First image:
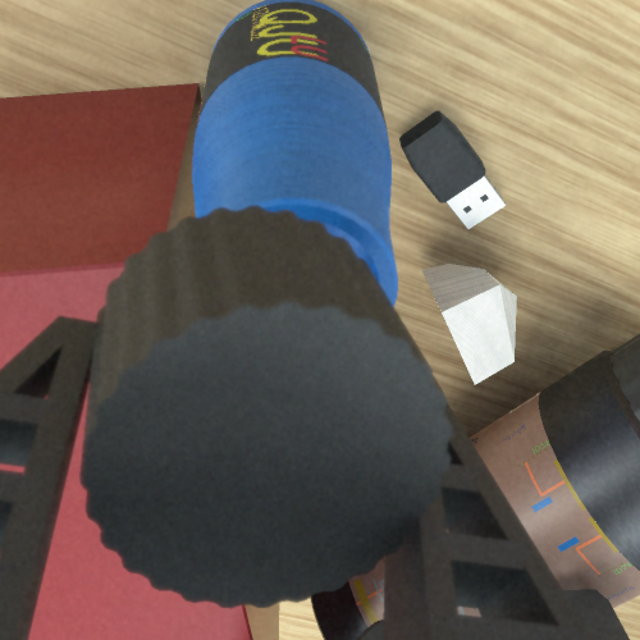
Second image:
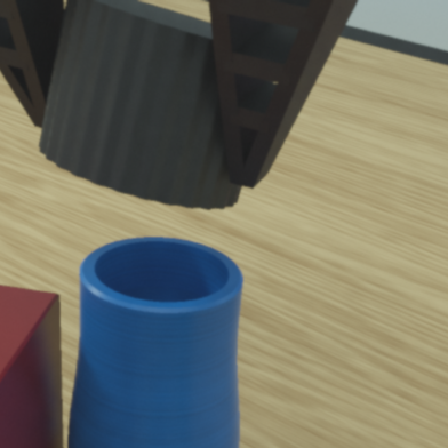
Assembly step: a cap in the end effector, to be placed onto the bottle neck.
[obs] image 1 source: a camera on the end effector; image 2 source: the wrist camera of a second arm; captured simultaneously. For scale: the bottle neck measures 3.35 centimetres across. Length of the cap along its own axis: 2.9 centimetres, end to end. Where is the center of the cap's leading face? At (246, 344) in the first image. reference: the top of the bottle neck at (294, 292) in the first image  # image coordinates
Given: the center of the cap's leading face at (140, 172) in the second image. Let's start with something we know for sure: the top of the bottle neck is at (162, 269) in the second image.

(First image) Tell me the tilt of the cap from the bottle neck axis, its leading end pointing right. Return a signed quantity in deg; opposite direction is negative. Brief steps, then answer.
Leading end at (246, 344)
20 mm back along its center line: (264, 424)
If it were straight, that would be at (239, 450)
The difference has a component of 24.8 px right
At about 8.49 px/mm, that's 24.8 / 8.49 = 2.9 mm
Its tail end leans asin(2.9 / 20) = 8° that way, so its leading end points left
So: -8
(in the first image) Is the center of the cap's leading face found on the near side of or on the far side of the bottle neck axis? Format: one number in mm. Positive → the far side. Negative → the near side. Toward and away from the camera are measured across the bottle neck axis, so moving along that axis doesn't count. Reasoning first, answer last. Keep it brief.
The first image: leading end at (246, 344), bottle neck at (294, 292)
The second image: leading end at (140, 172), bottle neck at (162, 269)
Let g be the gap along the axis, d the offset away from the first image's camera, and s the offset to the right in the first image
s ≈ -6.9 mm
In the first image it looks 7.1 mm out along the axis: 0.59 g + 0.81 d + 0.04 s = 7.1
In the second image it looks 18.8 mm out along the axis: 0.9 g - 0.42 d - 0.15 s = 18.8
Solving: g = 17.9 mm, d = -3.9 mm
So: -3.9
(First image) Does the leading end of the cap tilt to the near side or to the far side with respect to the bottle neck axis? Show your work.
If it were straight, the cap would be seen about 40° from end-on
It's seen about 29° from end-on
Its tail end leans 40 - 29 = 11° to the near side, so its leading end points to the far side
So: far side
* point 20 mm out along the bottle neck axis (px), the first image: (295, 376)
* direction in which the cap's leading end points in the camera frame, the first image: [-0.23, -0.46, 0.86]
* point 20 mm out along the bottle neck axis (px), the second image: (166, 175)
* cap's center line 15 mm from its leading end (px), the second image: (158, 96)
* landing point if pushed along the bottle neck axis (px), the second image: (137, 255)
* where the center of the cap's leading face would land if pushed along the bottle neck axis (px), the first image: (250, 270)
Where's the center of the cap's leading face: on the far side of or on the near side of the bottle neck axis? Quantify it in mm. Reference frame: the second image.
6.1 mm to the far side
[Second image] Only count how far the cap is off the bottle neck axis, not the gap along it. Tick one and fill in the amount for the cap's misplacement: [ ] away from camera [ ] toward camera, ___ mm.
Away from camera, 6.1 mm
